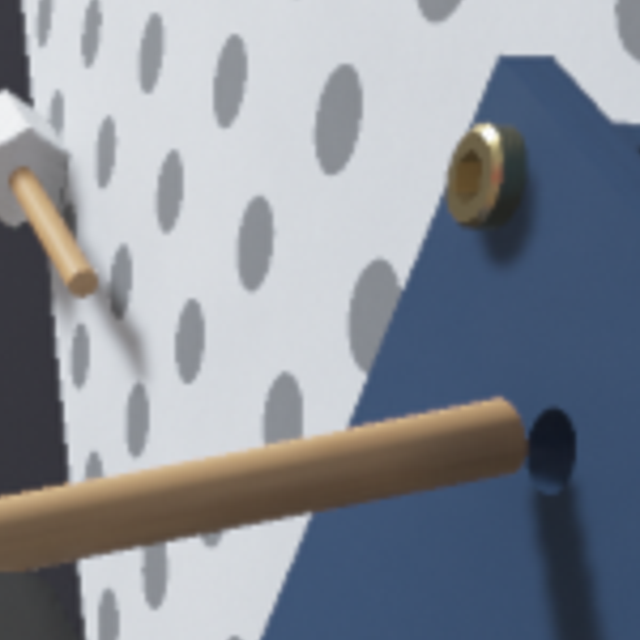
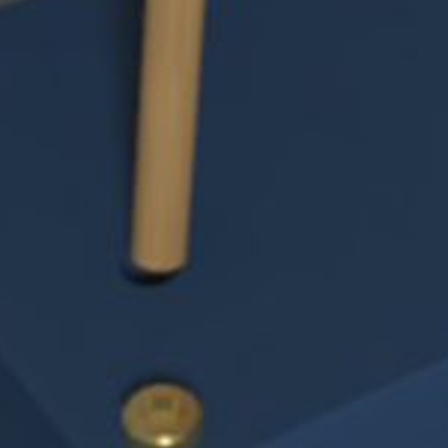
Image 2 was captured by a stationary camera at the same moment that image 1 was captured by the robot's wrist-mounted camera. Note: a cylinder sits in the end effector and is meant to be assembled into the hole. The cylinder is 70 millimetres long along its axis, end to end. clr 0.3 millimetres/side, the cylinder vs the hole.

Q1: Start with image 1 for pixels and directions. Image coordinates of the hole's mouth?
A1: (550, 450)

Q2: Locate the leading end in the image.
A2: (504, 436)

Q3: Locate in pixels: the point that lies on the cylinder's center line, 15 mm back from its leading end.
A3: (257, 485)

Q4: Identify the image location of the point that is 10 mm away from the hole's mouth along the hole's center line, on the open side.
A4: (381, 449)

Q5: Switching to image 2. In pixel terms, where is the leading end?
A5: (158, 255)

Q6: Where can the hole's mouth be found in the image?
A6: (149, 265)

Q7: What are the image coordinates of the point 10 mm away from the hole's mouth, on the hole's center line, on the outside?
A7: (148, 176)

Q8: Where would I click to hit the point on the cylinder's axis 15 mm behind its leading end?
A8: (169, 96)

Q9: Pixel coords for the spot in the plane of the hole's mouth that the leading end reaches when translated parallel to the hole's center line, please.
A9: (158, 274)

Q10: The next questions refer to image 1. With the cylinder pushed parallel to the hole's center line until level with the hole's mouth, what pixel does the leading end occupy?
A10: (540, 437)

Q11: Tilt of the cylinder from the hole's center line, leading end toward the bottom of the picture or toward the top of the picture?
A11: up

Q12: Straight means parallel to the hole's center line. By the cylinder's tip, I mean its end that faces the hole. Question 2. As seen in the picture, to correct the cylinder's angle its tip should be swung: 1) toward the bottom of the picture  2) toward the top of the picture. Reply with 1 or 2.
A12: 1

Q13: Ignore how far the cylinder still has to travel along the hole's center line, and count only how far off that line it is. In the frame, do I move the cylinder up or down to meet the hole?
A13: down

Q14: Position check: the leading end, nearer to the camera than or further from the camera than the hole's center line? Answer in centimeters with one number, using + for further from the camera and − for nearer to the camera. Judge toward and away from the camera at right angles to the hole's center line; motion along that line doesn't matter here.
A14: 0.11

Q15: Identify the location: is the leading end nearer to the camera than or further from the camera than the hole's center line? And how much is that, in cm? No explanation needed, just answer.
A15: 0.11 cm further

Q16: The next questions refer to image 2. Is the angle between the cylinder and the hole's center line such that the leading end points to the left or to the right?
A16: left

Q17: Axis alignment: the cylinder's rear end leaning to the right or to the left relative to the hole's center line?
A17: right
